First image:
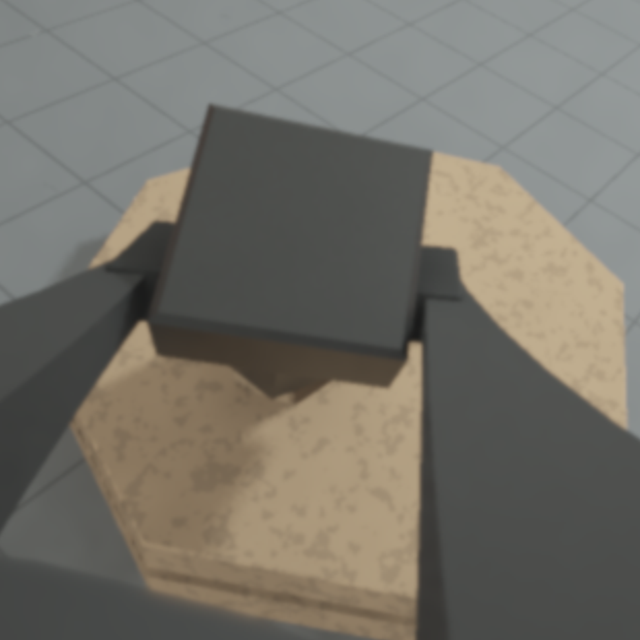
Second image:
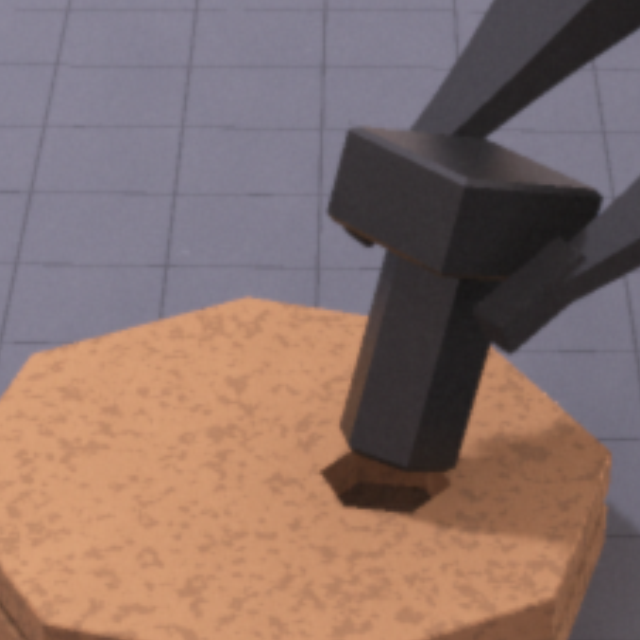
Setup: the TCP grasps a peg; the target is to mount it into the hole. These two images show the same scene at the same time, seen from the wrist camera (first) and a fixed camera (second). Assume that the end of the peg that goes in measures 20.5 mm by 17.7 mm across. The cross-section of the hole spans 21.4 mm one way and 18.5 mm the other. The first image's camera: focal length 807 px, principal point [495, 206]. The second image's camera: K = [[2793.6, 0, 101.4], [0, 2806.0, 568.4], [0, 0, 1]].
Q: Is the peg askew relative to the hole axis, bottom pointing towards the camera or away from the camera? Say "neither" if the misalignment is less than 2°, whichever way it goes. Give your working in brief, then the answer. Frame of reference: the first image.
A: If it were straight, the peg would be seen about 37° from end-on
It's seen about 17° from end-on
Its back end leans 37 - 17 = 20° towards the camera, so its bottom points away from the camera
Final answer: Away
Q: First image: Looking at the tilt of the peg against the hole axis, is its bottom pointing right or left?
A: Left
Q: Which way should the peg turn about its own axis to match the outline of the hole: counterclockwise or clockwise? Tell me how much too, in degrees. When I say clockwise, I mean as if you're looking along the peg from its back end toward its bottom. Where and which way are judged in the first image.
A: 16° counterclockwise
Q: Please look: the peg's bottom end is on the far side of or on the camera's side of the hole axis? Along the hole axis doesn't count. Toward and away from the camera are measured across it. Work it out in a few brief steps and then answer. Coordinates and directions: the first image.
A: The first image: bottom at [283, 341], hole at [288, 353]
The second image: bottom at [395, 453], hole at [385, 478]
Let g be the gap along the axis, d the offset away from the first image's camera, and s the offset to the right in the first image
s ≈ -1.0 mm
In the first image it looks 2.0 mm out along the axis: 0.59 g + 0.8 d = 2.0
In the second image it looks 4.0 mm out along the axis: 0.83 g - 0.4 d + 0.39 s = 4.0
Solving: g = 4.8 mm, d = -1.0 mm
Final answer: Camera's side
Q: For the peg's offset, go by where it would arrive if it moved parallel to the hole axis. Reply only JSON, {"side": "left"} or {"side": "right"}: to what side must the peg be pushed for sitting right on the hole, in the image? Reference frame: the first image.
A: {"side": "right"}
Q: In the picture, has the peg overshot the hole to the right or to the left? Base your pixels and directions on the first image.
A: It has overshot to the left.
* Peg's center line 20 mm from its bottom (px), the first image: [290, 303]
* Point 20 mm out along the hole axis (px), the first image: [292, 277]
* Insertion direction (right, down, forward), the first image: [-0.20, 0.72, 0.66]
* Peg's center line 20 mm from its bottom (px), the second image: [427, 334]
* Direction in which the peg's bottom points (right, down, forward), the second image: [-0.22, 0.91, 0.34]
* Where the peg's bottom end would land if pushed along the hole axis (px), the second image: [394, 478]
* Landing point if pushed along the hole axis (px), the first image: [282, 358]
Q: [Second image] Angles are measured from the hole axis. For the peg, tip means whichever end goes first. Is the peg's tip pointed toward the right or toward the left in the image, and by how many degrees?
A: Toward the left, 13°
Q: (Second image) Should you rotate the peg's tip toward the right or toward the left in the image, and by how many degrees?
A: Toward the right, 13°
